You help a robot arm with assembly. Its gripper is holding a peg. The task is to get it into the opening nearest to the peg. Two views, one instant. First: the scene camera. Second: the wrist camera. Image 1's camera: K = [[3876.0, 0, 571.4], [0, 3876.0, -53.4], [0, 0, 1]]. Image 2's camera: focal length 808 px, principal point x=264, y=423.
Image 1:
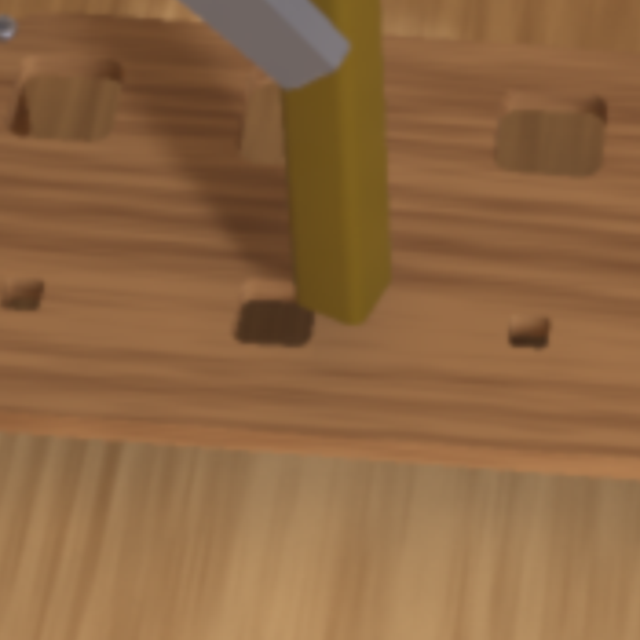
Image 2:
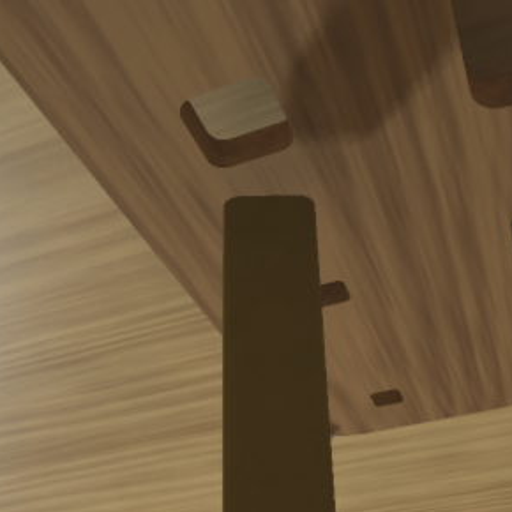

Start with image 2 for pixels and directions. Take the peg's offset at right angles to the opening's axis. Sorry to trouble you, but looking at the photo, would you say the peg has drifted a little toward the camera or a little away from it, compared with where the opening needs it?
away
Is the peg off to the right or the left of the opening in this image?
The right
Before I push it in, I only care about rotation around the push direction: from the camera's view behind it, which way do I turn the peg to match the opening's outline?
Counterclockwise
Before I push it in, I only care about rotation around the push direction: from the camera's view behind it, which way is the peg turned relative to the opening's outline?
Clockwise
